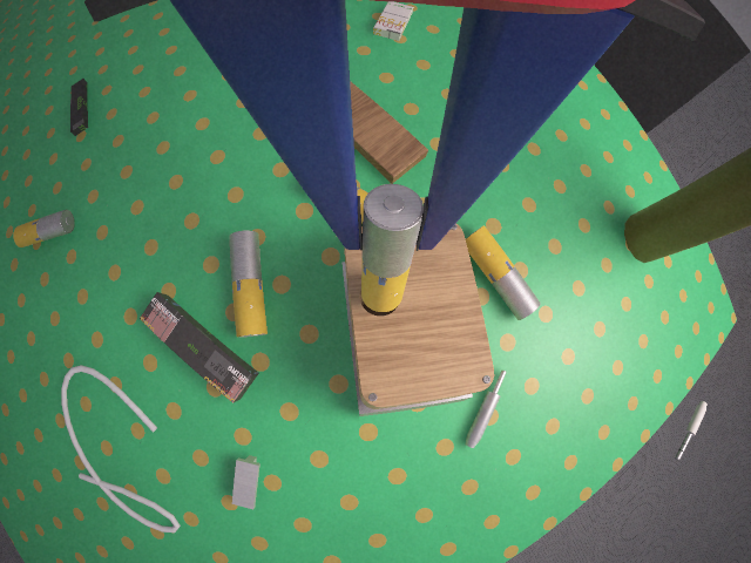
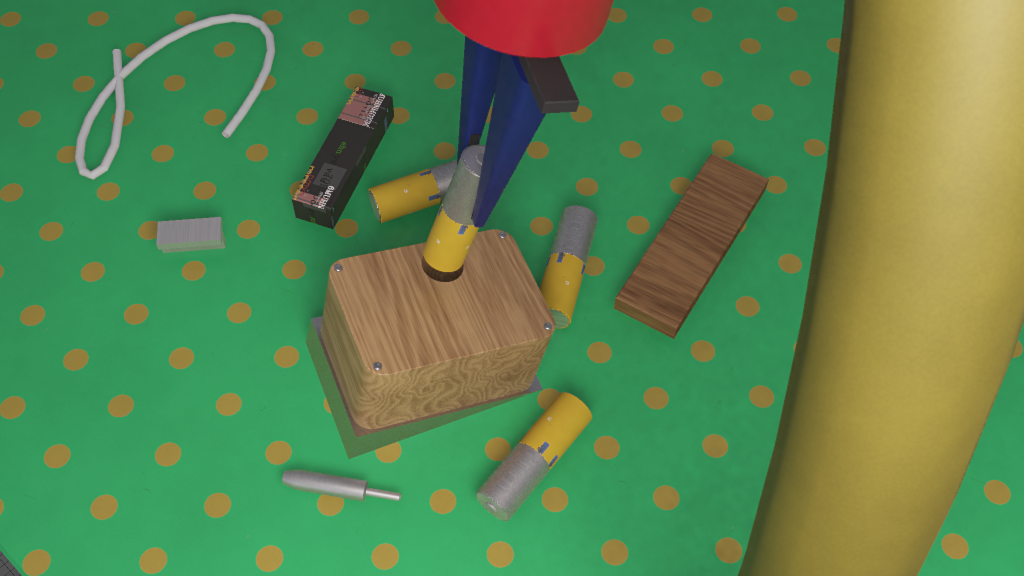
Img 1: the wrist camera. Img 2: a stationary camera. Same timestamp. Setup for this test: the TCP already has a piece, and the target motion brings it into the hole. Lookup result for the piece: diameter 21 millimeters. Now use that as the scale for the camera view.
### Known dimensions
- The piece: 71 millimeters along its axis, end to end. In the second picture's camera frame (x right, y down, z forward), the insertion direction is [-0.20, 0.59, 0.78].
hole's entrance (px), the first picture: [380, 296]
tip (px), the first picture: [382, 293]
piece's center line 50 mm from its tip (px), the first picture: [389, 237]
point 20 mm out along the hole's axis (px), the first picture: [382, 283]
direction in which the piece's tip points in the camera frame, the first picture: [-0.04, 0.46, 0.89]
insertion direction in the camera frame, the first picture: [-0.04, 0.37, 0.93]
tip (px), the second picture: [443, 255]
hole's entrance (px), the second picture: [442, 265]
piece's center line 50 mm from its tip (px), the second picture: [471, 189]
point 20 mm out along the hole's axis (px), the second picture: [449, 240]
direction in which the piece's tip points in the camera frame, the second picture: [-0.30, 0.61, 0.74]
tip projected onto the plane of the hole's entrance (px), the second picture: [440, 266]
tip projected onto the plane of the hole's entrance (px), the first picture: [381, 298]
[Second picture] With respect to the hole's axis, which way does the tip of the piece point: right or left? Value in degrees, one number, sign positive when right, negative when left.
-5
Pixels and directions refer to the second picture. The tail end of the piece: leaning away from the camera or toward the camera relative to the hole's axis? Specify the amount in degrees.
away, 3 degrees
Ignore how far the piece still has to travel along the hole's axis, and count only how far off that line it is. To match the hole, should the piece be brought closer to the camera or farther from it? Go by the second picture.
Farther
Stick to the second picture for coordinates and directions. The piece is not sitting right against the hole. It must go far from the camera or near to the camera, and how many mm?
Far from the camera, by 1.0 mm.
